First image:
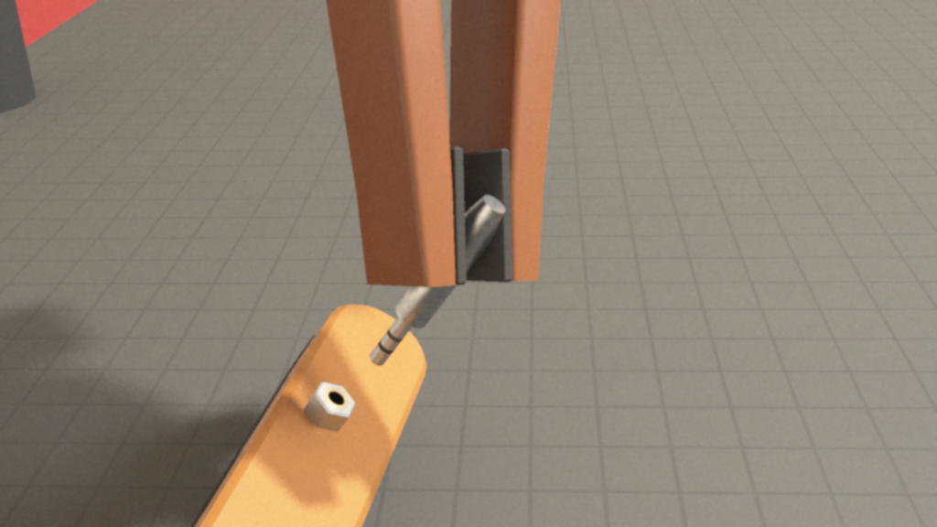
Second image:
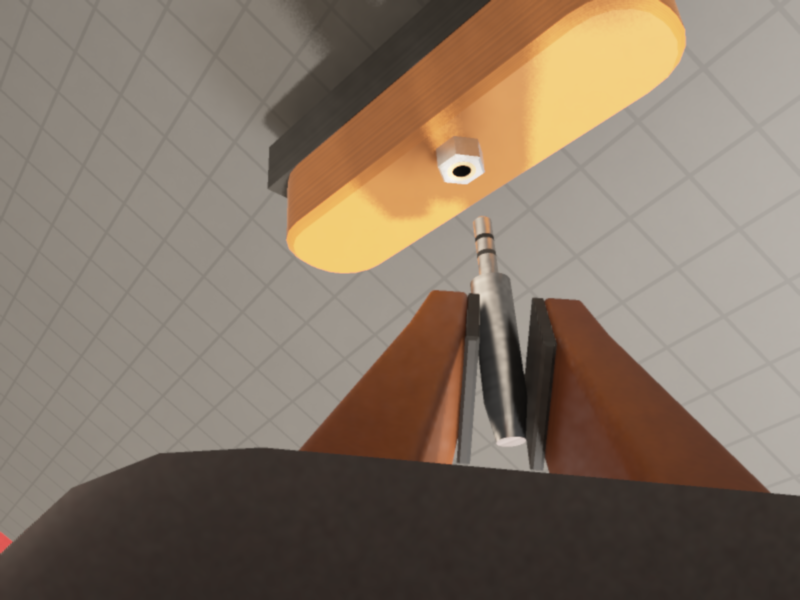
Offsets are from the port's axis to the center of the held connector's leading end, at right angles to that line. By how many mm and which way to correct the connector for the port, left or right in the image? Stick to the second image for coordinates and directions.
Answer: 2.7 mm left
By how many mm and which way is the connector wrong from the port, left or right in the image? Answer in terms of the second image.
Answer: 2.7 mm right
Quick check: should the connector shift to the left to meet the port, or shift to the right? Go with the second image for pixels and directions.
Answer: It should shift to the left.
